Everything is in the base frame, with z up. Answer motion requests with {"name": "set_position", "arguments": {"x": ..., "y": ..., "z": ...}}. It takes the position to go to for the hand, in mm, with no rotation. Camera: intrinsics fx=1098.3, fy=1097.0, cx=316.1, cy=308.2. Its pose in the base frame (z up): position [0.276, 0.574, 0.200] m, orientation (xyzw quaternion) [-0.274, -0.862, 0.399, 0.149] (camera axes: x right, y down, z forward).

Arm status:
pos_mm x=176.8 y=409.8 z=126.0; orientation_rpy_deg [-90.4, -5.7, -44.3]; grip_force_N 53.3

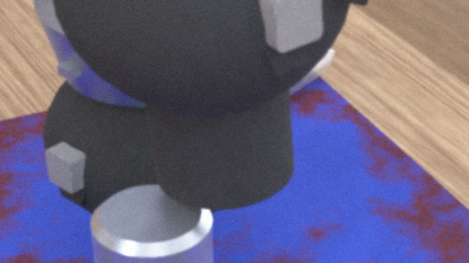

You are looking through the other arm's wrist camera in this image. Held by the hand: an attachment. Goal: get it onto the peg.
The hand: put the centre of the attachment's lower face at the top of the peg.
{"name": "set_position", "arguments": {"x": 195.6, "y": 409.5, "z": 121.8}}
